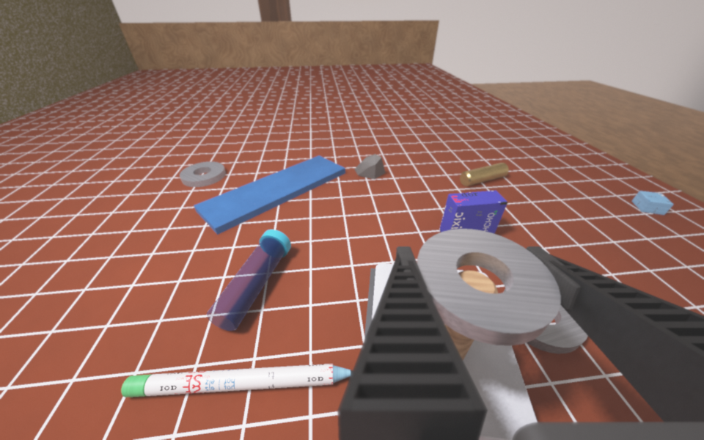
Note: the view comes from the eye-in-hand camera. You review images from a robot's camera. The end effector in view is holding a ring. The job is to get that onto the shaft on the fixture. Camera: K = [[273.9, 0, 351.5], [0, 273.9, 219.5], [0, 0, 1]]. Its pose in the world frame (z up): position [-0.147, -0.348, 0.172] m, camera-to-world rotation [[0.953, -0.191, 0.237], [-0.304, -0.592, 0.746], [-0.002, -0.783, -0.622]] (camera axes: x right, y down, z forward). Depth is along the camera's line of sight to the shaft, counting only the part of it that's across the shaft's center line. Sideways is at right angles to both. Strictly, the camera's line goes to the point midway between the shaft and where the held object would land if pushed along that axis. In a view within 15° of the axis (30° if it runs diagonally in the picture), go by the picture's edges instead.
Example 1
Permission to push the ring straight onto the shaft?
Yes. It's lined up and straight, so slide it straight on.
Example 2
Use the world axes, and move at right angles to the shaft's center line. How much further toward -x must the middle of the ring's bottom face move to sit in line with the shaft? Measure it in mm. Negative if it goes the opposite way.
1
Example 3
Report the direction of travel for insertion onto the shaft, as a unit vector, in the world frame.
[0.00, 0.00, -1.00]
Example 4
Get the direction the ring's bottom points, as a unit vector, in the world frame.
[0.00, 0.00, -1.00]
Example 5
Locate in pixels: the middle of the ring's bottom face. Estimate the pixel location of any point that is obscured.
(478, 284)
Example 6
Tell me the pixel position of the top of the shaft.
(476, 283)
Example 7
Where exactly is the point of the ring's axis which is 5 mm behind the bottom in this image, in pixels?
(481, 277)
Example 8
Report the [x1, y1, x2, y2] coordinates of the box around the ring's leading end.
[414, 241, 550, 346]
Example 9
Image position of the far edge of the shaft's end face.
(480, 273)
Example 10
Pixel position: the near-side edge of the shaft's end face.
(470, 295)
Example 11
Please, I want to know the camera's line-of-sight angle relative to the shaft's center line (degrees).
44.1
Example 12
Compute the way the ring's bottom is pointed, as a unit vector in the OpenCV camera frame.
[0.00, 0.78, 0.62]
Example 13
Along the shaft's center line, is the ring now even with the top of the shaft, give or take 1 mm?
yes
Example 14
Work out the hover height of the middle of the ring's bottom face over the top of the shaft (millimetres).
0
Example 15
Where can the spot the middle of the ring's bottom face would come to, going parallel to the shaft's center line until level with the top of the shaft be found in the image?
(478, 284)
